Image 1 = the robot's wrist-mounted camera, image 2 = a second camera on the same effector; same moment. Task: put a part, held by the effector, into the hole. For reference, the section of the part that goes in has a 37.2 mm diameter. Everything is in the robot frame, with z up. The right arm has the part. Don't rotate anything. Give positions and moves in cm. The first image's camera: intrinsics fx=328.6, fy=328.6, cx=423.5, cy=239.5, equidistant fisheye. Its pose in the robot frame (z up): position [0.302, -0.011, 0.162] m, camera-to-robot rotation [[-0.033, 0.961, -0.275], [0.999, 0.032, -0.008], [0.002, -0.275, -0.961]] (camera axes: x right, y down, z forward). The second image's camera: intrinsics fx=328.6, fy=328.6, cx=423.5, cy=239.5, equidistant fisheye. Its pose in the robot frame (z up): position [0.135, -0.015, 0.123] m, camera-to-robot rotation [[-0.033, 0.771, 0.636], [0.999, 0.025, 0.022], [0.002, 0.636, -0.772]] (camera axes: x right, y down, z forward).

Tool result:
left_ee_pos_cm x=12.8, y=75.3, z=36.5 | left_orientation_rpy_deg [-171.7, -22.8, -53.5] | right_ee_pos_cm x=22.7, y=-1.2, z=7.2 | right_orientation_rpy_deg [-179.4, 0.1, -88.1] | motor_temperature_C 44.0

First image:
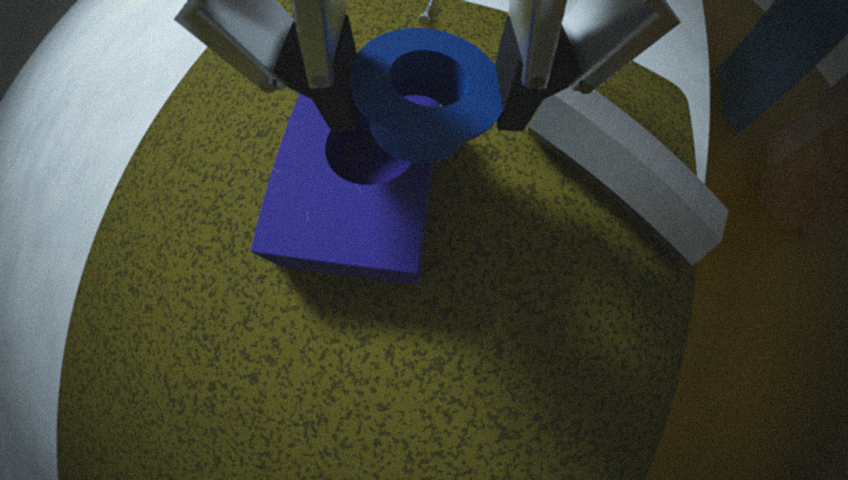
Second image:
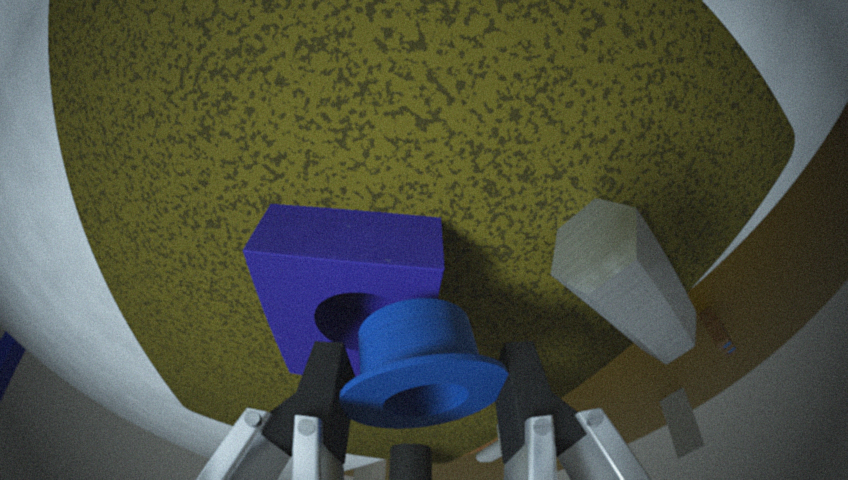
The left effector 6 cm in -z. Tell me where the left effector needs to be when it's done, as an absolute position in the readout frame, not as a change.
x=12.8, y=75.3, z=30.5
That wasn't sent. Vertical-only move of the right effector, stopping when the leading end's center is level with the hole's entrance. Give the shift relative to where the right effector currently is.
x=0.0, y=0.0, z=-0.7
